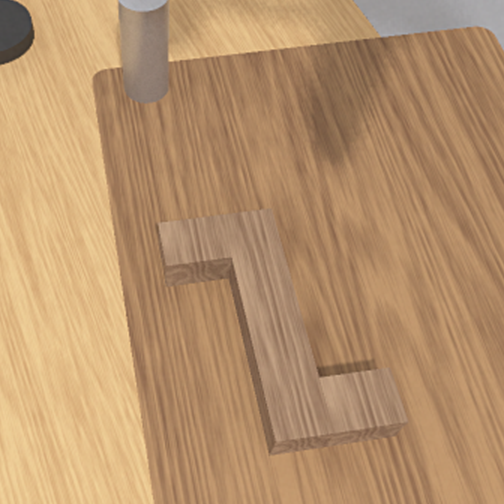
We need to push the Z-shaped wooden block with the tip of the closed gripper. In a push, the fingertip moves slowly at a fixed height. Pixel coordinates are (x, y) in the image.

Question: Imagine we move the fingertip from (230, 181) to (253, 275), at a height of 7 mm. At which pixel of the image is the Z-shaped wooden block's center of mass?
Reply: (270, 324)

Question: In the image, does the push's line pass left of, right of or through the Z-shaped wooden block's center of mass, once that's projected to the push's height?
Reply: Through it

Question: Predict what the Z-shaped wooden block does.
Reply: It slides along with almost no turn.
